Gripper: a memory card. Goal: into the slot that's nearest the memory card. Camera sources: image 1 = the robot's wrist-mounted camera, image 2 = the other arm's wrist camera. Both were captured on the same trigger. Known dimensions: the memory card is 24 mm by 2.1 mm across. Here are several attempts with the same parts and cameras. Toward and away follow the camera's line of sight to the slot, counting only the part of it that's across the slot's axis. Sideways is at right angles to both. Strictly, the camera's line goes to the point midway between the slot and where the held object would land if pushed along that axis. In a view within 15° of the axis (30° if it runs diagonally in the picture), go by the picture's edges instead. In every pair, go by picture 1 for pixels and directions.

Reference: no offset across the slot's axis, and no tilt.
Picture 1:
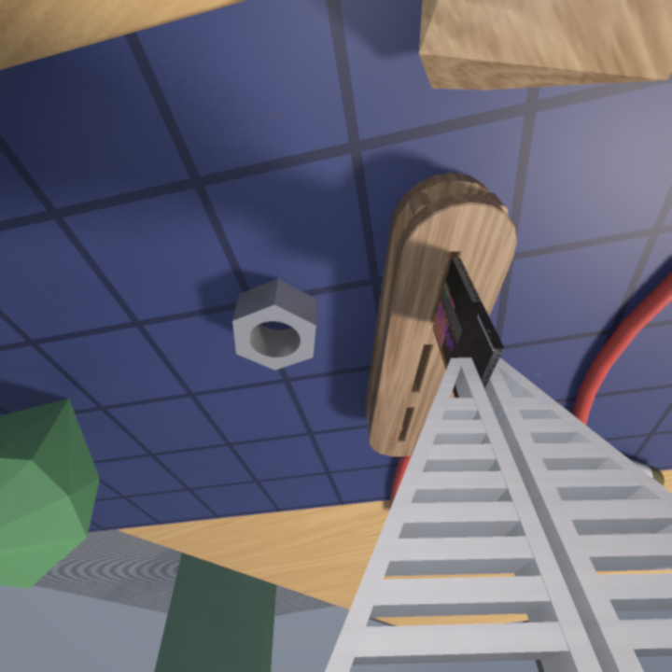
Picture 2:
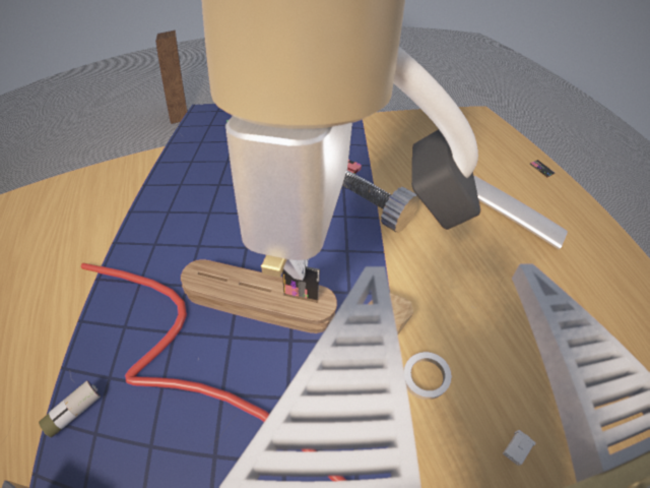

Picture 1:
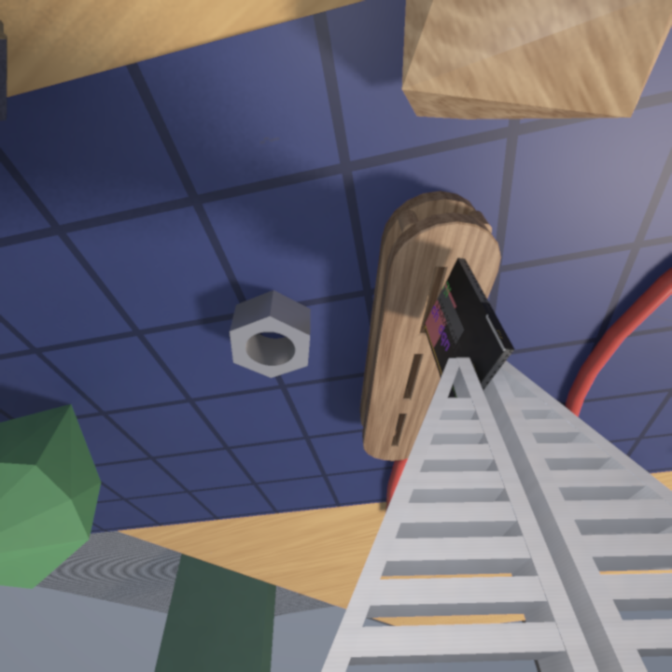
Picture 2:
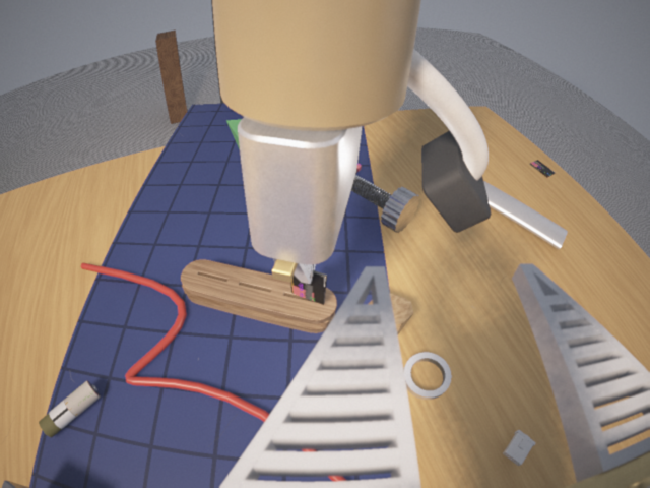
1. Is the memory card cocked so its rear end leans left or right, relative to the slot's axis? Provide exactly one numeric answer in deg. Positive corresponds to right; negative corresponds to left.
1
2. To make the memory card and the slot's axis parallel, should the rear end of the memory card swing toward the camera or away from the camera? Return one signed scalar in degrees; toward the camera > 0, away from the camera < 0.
1
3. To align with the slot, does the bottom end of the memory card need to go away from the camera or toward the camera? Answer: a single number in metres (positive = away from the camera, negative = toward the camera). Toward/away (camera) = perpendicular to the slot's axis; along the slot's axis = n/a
0.0043
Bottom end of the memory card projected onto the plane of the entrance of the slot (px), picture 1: (440, 288)

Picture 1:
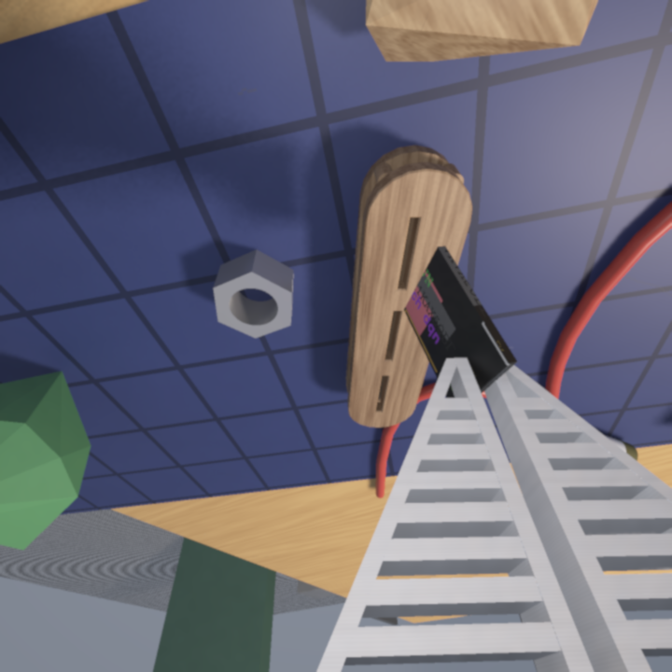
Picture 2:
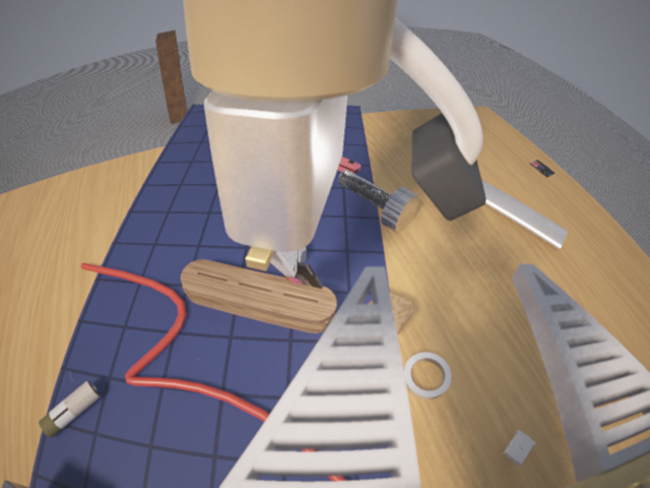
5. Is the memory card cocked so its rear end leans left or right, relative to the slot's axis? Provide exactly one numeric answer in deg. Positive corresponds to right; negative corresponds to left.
9
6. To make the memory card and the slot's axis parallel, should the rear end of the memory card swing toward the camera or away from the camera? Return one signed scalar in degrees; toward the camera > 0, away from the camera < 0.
19
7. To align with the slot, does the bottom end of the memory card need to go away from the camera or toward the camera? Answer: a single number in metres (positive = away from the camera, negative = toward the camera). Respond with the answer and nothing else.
0.0031
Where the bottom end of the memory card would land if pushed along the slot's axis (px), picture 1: (410, 245)
